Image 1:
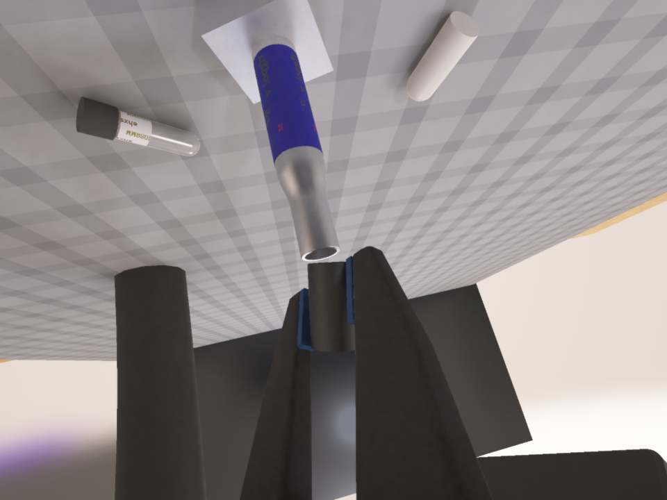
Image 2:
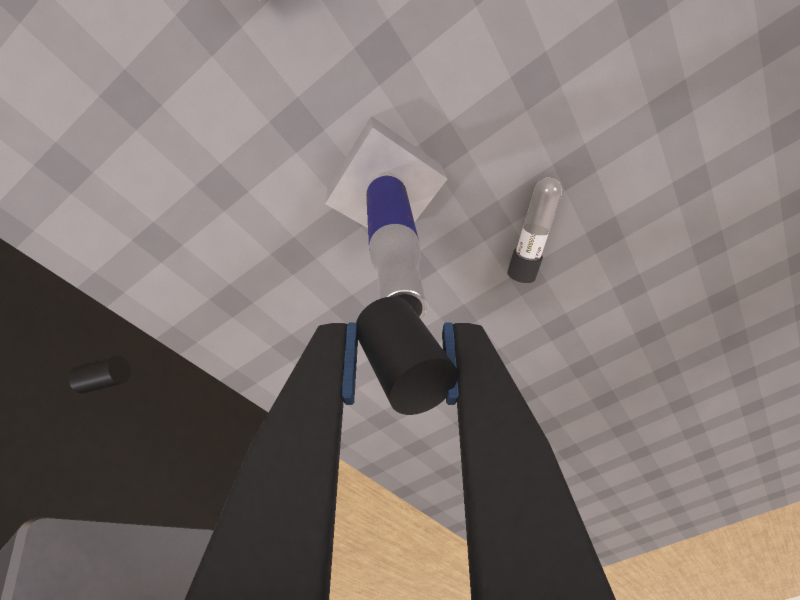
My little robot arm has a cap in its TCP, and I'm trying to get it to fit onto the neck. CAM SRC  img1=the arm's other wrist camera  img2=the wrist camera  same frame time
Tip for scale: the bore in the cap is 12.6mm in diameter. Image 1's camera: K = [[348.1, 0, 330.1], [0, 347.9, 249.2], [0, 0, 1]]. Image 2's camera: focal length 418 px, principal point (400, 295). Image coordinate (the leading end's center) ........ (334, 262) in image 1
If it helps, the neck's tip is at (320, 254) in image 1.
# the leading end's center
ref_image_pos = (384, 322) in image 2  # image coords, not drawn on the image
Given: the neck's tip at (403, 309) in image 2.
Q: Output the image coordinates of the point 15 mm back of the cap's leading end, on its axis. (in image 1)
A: (337, 316)
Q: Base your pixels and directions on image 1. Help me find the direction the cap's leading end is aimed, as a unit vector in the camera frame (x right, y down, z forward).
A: [-0.05, -1.00, 0.05]
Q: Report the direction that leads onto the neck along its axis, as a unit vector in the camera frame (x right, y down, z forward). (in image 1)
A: [-0.23, -0.93, 0.29]
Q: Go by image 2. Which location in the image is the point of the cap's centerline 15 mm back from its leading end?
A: (409, 362)
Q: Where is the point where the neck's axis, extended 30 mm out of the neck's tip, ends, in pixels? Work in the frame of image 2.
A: (417, 405)
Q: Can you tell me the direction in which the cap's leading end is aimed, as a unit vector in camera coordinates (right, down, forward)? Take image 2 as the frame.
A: [-0.38, -0.53, 0.76]
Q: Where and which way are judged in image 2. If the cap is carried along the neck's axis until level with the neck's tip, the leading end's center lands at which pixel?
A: (383, 311)
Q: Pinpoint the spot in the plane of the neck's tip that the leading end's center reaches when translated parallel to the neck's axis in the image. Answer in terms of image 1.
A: (330, 247)
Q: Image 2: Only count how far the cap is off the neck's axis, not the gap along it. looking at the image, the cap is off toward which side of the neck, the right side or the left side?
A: the left side
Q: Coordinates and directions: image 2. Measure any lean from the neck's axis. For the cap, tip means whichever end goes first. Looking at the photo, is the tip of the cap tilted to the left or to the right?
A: To the left.
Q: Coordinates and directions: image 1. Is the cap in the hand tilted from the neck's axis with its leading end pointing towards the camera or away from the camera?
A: Towards
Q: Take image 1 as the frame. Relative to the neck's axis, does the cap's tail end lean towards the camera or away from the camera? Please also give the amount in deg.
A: 14° away
